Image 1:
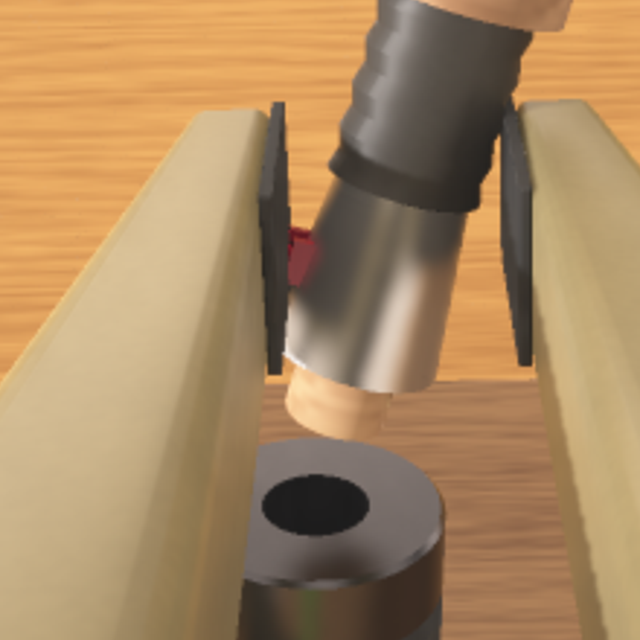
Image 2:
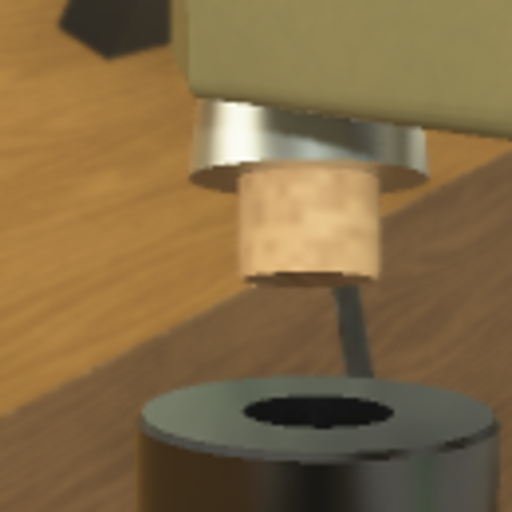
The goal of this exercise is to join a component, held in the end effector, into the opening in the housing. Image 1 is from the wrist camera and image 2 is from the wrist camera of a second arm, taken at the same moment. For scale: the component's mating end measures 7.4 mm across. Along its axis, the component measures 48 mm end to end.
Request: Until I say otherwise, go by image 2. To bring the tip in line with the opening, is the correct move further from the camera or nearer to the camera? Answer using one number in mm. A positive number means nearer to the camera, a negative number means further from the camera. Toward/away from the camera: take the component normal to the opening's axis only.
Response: 1
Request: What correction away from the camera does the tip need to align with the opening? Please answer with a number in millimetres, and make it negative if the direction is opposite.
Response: -1
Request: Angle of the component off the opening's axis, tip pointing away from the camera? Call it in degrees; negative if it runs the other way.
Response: -16
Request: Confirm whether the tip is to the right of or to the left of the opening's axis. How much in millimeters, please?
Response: left, 1 mm
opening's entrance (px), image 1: [315, 504]
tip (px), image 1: [333, 416]
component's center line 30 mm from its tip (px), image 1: [450, 33]
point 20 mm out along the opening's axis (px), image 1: [319, 258]
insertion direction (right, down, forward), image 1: [-0.03, 0.95, 0.30]
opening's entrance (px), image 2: [318, 411]
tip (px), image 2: [308, 279]
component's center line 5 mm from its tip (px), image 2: [308, 185]
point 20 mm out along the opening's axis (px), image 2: [322, 25]
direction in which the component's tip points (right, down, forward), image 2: [0.00, 1.00, -0.02]
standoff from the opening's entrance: 7 mm
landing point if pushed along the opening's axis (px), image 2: [307, 405]
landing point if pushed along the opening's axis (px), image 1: [331, 496]
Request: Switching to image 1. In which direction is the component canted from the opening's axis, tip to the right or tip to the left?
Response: left
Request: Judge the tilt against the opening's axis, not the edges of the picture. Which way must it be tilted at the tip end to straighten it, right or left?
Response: right
